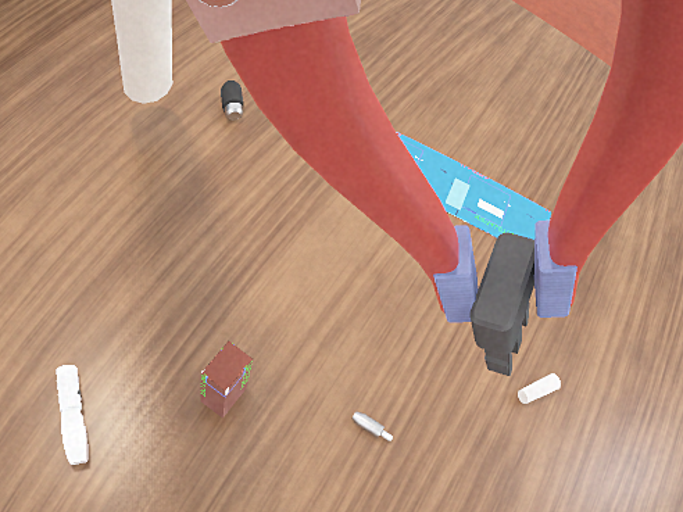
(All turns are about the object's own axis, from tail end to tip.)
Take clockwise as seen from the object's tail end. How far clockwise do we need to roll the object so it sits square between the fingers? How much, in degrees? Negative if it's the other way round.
-20.7

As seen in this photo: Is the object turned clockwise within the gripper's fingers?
yes

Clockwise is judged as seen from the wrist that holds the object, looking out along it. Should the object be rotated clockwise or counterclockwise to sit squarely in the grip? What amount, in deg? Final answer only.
20.7 degrees counterclockwise

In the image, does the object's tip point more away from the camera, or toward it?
away

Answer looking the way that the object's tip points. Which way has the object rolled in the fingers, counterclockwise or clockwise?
clockwise
